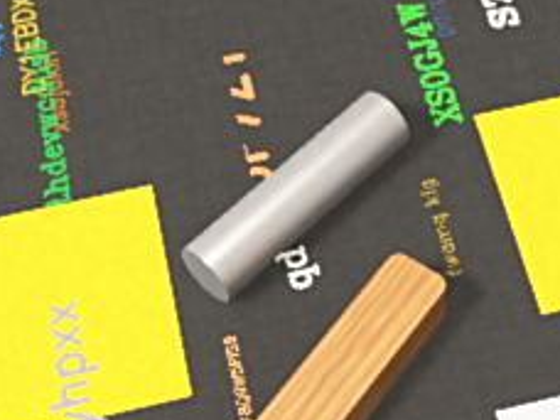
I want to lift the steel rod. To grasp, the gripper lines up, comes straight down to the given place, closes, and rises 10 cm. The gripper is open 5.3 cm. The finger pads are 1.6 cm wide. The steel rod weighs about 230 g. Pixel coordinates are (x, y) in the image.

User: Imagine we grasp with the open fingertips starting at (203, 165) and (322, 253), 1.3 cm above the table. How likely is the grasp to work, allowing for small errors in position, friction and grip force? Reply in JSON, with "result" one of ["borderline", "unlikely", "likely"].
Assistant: {"result": "borderline"}
